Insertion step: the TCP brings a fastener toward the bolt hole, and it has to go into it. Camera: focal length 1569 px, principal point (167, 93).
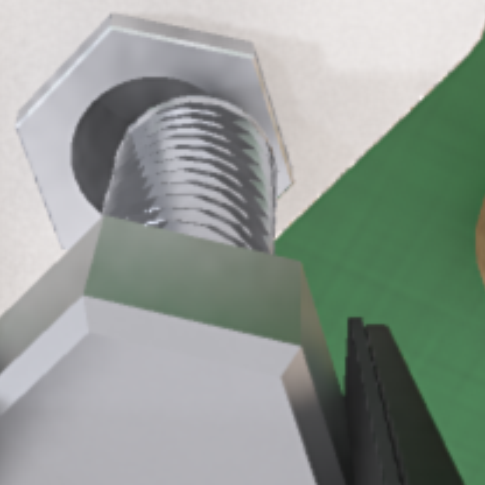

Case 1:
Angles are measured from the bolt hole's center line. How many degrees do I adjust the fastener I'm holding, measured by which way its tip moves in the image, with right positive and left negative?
-4°

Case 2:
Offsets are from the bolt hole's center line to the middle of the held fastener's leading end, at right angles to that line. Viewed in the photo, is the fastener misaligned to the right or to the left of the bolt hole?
Right
